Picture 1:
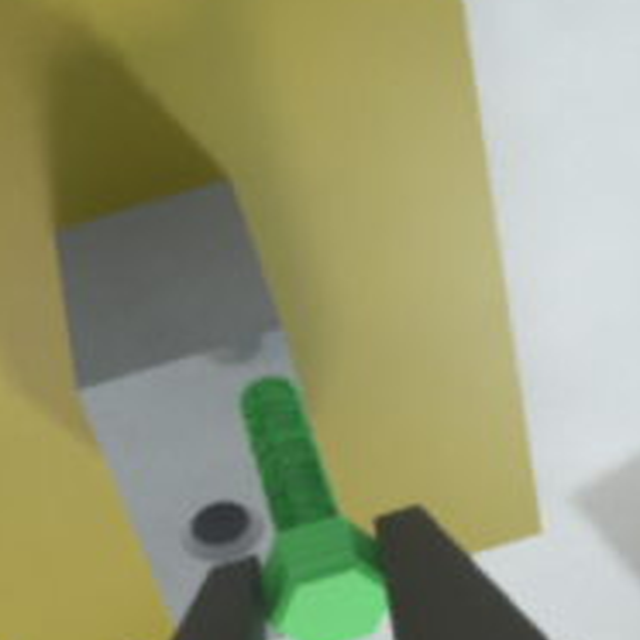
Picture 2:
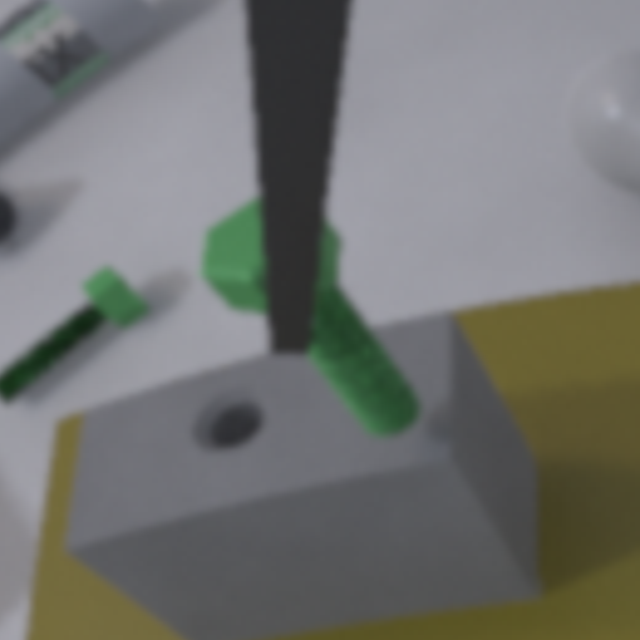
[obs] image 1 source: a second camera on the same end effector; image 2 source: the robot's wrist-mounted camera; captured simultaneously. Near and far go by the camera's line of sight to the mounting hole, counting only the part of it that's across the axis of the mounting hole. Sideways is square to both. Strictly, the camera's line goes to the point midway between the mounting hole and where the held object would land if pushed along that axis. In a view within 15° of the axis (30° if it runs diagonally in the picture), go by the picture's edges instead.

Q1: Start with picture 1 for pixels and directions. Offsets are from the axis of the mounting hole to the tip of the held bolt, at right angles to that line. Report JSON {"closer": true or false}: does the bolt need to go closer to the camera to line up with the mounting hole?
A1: {"closer": false}
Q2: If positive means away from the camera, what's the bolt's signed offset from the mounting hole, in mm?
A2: -27.1 mm
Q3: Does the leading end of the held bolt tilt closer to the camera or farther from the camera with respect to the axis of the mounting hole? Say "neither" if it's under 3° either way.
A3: neither
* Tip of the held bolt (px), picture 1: [268, 398]
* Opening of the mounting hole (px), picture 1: [222, 532]
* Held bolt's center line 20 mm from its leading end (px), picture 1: [302, 506]
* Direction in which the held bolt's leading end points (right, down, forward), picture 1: [-0.19, -0.59, 0.79]
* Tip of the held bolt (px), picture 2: [392, 414]
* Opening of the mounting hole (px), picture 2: [230, 419]
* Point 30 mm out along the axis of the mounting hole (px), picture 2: [111, 299]
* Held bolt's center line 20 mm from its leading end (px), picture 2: [323, 320]
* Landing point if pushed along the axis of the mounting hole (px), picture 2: [411, 440]
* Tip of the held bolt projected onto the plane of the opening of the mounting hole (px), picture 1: [259, 369]
